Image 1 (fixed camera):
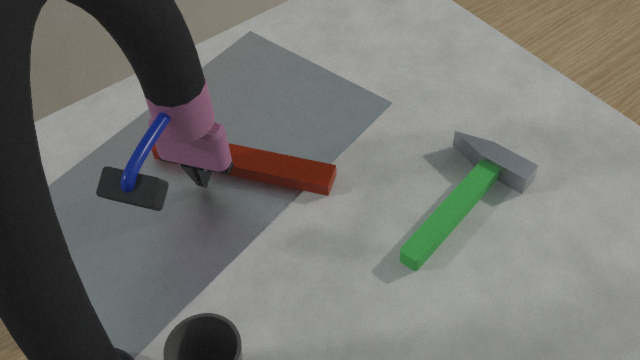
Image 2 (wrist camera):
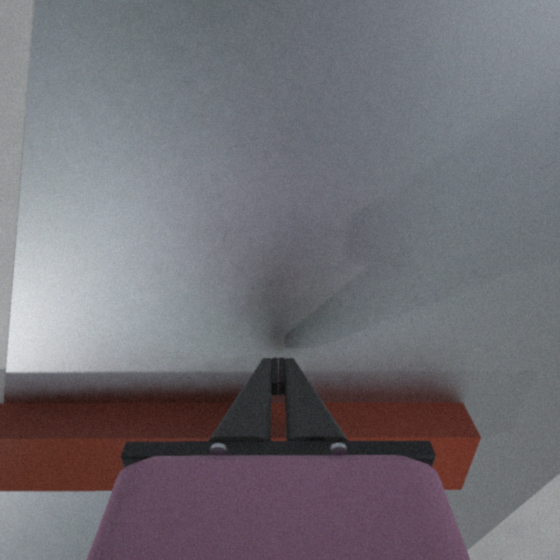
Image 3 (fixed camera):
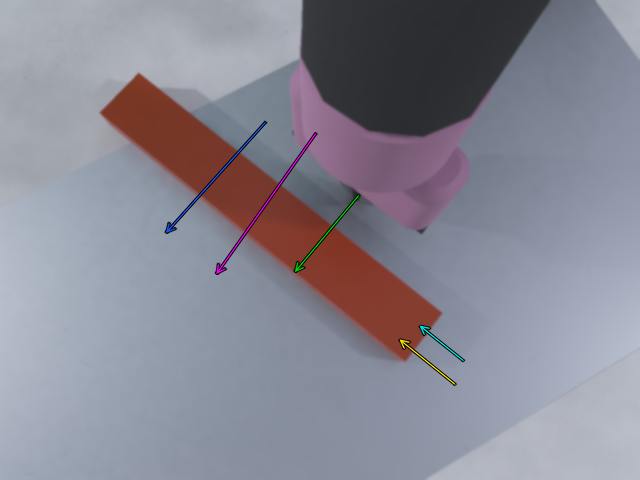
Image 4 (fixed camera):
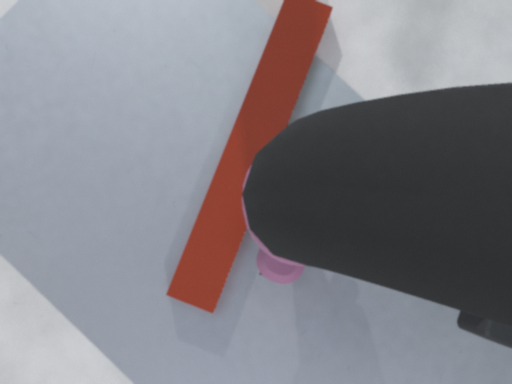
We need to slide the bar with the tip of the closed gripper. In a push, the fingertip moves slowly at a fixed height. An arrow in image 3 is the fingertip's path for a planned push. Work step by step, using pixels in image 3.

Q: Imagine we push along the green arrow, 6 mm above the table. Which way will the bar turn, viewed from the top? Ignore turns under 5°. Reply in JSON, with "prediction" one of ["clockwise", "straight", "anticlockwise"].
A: Center of mass: (266, 213)
Path: (358, 195) to (295, 271)
Looking along the push, its line passes 36 mm left of the center of mass.
Pushing on the left turns it clockwise.
Answer: {"prediction": "clockwise"}
